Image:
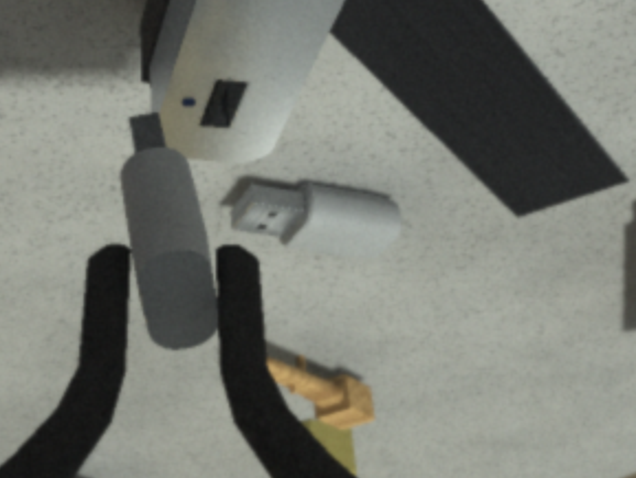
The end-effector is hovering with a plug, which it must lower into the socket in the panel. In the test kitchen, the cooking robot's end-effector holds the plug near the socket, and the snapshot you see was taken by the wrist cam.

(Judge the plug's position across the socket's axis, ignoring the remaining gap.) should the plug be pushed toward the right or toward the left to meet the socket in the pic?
toward the right

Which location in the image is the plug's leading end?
[148, 147]

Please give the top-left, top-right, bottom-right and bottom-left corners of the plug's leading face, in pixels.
[128, 116], [158, 110], [169, 177], [139, 182]

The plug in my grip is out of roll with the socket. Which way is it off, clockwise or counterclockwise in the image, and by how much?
Counterclockwise, by 16.3°.

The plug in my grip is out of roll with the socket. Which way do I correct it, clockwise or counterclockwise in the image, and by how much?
Clockwise, by 16.3°.

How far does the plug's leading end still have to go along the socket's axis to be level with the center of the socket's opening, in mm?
5.3 mm

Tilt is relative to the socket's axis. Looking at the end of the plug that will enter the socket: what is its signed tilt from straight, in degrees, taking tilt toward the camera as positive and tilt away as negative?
-23.6°

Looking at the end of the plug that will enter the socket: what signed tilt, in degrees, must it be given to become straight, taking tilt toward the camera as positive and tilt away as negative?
23.6°

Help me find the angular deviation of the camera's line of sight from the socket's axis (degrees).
55.9

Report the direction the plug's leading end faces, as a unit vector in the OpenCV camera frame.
[-0.13, -0.42, 0.90]

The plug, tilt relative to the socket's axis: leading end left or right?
left

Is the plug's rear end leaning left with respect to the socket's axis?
no

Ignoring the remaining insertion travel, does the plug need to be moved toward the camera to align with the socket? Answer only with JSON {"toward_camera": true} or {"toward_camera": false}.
{"toward_camera": true}

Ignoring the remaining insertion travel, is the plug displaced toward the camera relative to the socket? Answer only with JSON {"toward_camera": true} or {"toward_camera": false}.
{"toward_camera": false}

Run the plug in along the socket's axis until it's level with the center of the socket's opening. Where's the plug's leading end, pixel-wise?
[148, 117]

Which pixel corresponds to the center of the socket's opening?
[222, 104]

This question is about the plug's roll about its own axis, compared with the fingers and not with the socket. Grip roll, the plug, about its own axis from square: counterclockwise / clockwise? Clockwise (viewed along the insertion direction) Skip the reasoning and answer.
counterclockwise

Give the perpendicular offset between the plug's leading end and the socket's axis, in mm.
11.5
